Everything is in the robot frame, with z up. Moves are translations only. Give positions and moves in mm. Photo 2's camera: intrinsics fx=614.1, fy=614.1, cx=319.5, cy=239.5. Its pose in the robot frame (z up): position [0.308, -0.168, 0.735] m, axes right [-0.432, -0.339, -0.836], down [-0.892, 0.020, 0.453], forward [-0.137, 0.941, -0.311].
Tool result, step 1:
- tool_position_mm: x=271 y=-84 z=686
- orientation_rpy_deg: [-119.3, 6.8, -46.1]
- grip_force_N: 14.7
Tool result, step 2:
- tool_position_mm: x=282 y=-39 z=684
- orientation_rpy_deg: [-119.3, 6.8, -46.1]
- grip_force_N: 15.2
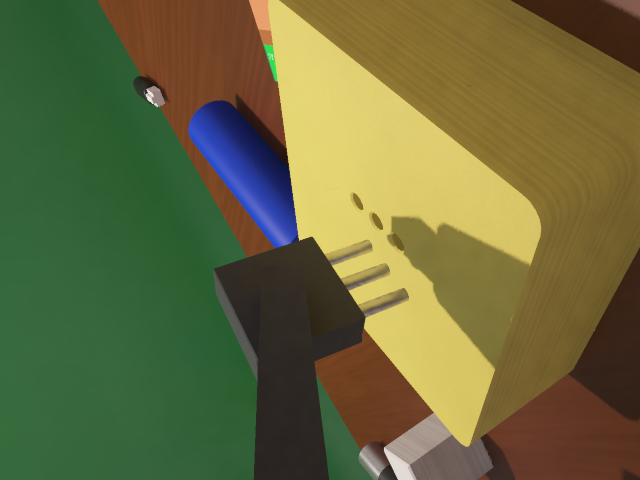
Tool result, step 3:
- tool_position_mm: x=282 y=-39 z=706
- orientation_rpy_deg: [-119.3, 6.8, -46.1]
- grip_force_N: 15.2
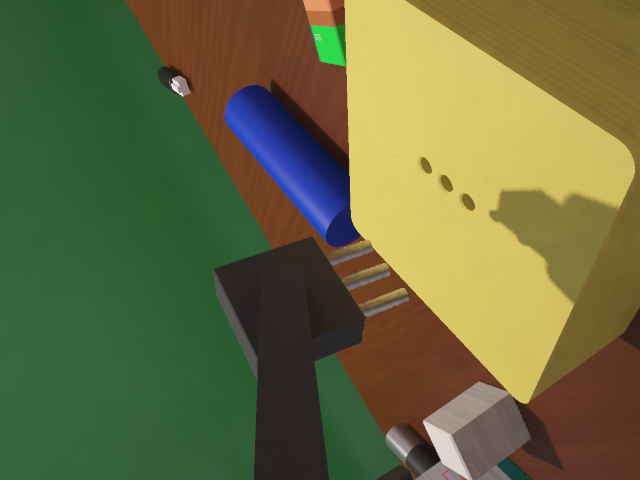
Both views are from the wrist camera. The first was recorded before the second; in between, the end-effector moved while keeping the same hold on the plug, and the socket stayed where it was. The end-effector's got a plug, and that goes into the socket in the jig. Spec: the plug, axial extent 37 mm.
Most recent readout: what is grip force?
15.2 N
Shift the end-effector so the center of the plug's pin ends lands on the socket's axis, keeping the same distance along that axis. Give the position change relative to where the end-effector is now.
x=10 y=7 z=0
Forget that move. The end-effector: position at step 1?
x=271 y=-84 z=686
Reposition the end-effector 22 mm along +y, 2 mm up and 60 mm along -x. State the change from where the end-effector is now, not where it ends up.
x=-60 y=22 z=2
